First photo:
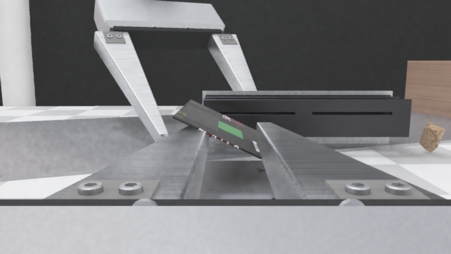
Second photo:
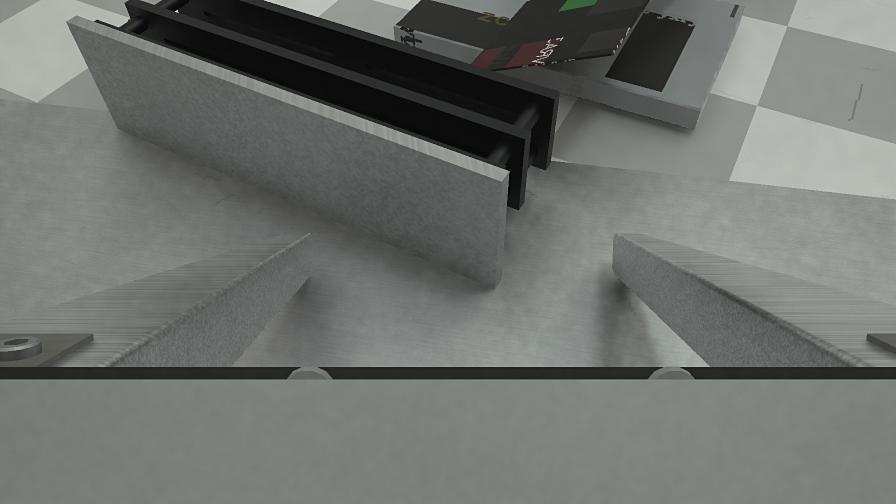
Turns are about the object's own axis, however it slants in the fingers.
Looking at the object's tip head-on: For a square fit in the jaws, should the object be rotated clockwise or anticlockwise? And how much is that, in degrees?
clockwise, 25°
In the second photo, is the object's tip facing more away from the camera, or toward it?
toward
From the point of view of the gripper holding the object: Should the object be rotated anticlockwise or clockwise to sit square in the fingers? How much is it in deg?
anticlockwise, 25°
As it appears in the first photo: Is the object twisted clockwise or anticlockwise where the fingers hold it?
clockwise
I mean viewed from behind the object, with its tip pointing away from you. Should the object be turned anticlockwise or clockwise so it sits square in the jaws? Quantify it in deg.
anticlockwise, 25°
